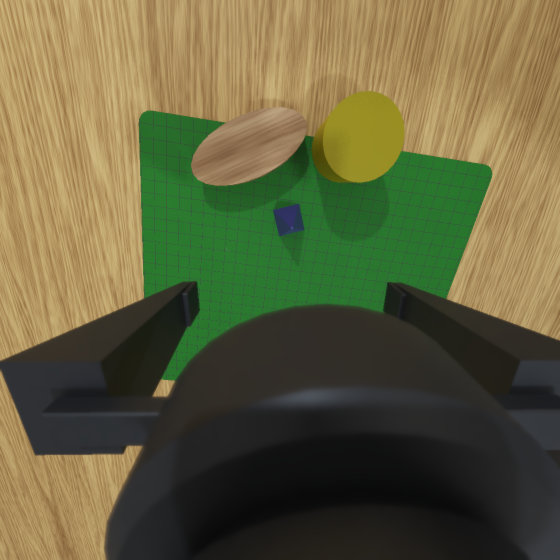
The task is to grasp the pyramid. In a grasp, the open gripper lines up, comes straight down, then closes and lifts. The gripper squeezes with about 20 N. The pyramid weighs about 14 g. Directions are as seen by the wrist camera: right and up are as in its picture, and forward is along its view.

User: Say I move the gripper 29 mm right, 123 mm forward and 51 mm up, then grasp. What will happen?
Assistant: It slips out as the fingers close.

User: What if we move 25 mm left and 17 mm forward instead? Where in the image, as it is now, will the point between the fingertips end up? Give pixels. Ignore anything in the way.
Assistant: (248, 294)

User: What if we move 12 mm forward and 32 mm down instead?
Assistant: (291, 351)
